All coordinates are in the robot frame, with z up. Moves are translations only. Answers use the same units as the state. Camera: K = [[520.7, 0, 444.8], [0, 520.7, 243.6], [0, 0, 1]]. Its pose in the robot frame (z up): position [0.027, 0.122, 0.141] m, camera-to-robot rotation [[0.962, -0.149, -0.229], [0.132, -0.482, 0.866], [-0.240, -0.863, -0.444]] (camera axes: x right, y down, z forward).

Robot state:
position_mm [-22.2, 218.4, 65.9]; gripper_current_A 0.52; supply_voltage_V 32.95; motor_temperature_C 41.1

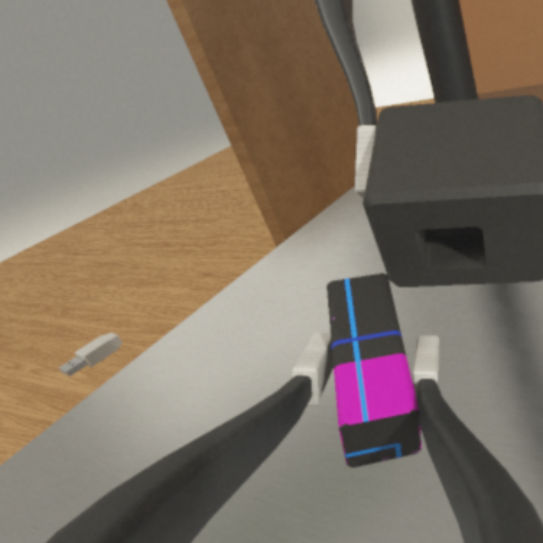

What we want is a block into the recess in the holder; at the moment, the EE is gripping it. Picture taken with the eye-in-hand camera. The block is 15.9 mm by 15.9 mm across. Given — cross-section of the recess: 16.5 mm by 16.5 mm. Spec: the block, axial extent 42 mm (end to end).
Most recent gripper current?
0.52 A
